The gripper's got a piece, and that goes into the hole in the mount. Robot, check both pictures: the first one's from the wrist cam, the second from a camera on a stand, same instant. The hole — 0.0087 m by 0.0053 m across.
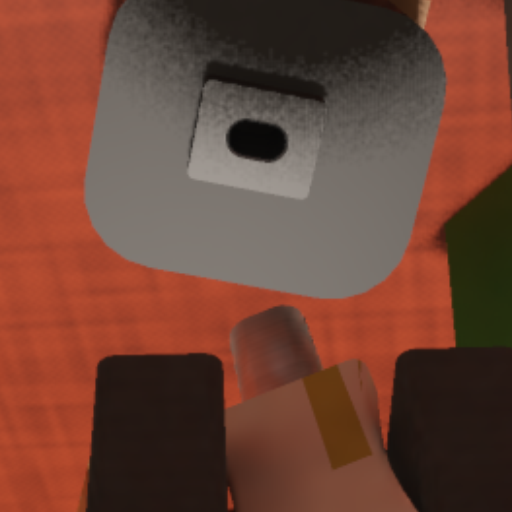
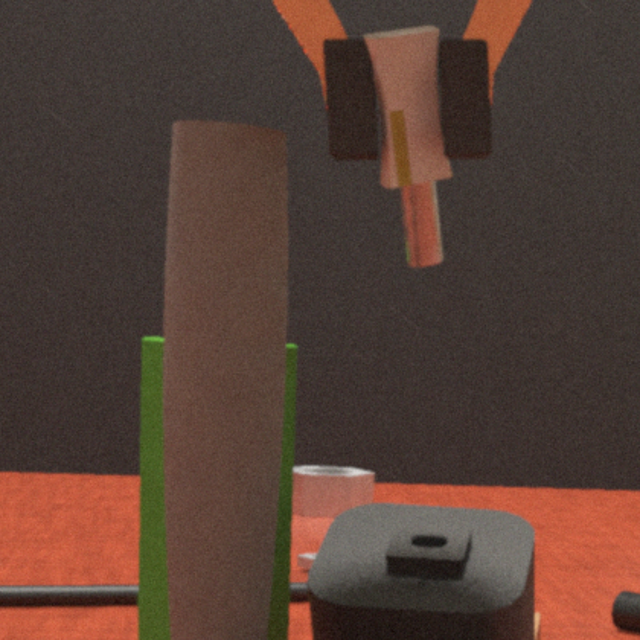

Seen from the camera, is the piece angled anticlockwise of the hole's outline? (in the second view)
Yes
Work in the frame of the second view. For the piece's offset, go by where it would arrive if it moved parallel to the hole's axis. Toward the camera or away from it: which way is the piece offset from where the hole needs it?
Away
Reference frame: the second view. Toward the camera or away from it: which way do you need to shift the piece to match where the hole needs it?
Toward
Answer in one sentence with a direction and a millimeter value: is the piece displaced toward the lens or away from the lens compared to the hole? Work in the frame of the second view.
It is displaced 4.1 mm away from the lens.
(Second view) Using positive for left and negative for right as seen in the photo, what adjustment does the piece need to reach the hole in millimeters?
+1.7 mm
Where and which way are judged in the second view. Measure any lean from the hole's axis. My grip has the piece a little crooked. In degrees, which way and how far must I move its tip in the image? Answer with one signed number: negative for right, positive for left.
4°
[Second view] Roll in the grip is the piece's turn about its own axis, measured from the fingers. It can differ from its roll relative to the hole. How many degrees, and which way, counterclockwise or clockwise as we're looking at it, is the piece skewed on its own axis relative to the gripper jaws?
21 degrees counterclockwise
